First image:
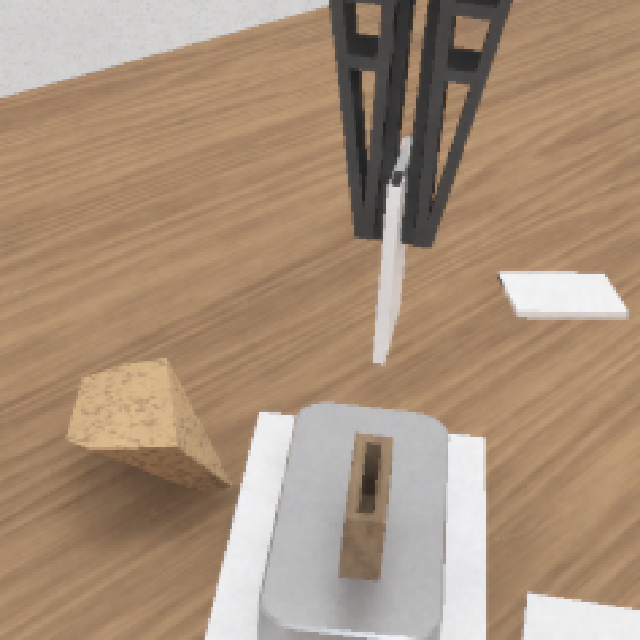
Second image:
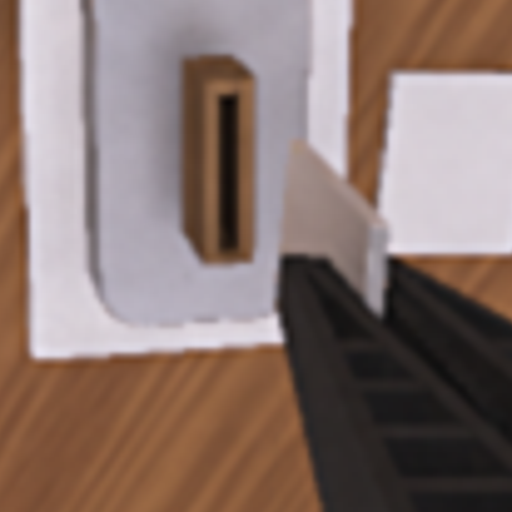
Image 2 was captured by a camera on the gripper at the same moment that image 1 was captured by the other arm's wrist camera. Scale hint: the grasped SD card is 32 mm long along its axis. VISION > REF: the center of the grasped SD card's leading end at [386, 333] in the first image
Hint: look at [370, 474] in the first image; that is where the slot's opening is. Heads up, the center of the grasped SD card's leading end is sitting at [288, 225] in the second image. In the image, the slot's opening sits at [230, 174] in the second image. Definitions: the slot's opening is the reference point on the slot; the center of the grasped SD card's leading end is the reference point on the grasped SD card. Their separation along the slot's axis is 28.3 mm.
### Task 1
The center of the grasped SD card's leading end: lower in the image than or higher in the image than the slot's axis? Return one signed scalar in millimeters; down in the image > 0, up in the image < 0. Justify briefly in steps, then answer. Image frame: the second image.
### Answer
Leading end at [288, 225], slot at [230, 174]
Gap along the axis ≈ 28.3 mm
Pushed straight in, it lands at [231, 157]
Its miss has a component of 17.6 px up in the image
Scale that way ≈ 6.36 px/mm
Offset = 17.6 / 6.36 = 2.8 mm
Final answer: -2.8
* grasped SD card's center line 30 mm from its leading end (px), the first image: [401, 172]
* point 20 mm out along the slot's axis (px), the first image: [380, 381]
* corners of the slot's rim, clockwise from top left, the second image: [220, 95], [240, 94], [239, 251], [220, 252]
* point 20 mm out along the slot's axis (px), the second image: [269, 222]
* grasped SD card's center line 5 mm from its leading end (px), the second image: [300, 239]
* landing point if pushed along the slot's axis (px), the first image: [371, 466]
